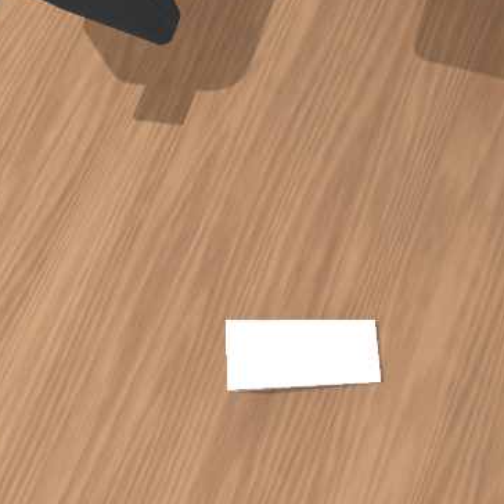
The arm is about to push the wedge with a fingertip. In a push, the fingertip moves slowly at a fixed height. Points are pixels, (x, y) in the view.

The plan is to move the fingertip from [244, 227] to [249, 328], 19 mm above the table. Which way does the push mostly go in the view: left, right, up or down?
down

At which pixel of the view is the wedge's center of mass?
[286, 355]

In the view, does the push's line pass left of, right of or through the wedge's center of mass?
Left of it

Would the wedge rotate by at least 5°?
Yes.
